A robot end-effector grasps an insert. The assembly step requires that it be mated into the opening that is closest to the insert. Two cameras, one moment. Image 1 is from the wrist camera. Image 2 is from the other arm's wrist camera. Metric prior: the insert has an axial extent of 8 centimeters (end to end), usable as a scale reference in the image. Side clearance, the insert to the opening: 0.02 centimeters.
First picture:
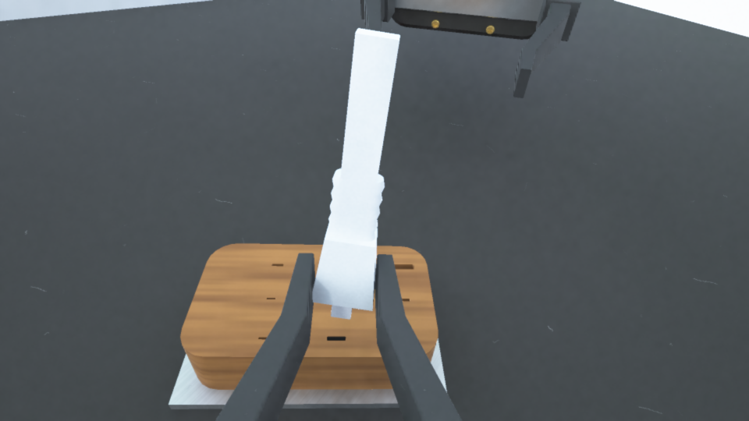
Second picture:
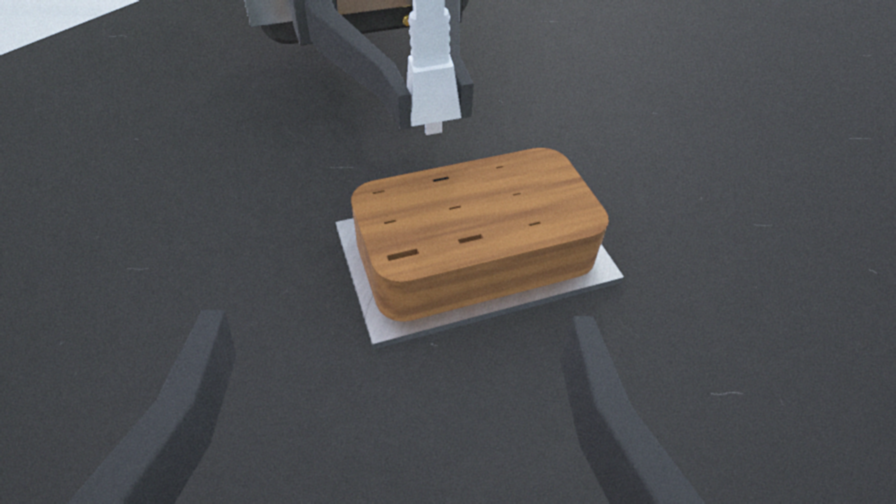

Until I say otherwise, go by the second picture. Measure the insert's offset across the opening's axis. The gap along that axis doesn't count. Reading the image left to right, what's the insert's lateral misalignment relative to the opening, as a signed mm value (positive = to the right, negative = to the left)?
-3.0 mm
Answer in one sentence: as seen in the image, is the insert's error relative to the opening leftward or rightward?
Its error is leftward.
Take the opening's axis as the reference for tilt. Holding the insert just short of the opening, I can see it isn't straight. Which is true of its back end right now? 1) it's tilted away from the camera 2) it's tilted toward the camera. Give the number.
2
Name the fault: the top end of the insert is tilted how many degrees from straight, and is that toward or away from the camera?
8 degrees toward the camera
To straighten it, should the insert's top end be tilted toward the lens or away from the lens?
Away from the lens, 8 degrees.
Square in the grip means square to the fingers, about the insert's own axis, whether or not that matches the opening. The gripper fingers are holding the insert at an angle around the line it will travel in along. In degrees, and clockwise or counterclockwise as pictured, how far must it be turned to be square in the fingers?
6 degrees, counterclockwise
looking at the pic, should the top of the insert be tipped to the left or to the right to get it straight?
right
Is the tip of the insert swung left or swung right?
It's swung right.
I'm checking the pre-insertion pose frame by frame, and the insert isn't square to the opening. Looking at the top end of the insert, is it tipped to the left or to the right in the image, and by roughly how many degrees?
To the left, about 2°
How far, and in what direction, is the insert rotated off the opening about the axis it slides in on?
6 degrees clockwise
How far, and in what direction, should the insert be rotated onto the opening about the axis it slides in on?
6 degrees counterclockwise
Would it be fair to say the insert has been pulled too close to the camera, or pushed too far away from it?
pushed
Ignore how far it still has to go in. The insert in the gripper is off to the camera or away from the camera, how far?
Away from the camera, 3.6 mm.
